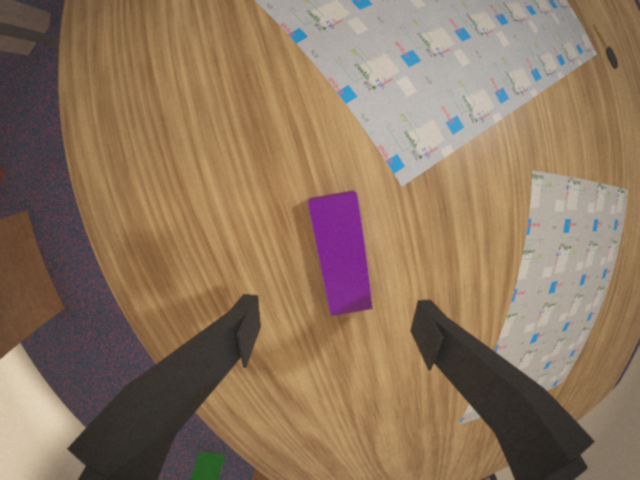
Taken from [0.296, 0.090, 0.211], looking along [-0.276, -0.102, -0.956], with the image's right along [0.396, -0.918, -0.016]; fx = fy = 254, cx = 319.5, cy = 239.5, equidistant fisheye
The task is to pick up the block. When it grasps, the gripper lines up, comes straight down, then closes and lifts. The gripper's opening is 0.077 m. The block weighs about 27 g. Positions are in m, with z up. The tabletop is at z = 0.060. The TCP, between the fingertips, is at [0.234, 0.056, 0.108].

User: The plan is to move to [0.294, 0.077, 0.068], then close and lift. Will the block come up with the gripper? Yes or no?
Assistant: No

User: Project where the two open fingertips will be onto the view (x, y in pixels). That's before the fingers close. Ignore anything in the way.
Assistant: [276, 174] and [410, 182]

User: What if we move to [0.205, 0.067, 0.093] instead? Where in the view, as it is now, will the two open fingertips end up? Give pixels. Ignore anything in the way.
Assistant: [233, 327] and [362, 334]

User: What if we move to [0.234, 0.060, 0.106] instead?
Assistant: [252, 306] and [405, 311]

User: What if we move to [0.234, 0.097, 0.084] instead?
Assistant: [205, 261] and [338, 268]

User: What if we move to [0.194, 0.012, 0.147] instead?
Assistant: [307, 441] and [451, 429]

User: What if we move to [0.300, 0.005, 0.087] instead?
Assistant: [404, 223] and [513, 231]

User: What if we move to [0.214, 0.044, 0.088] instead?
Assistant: [276, 327] and [402, 329]
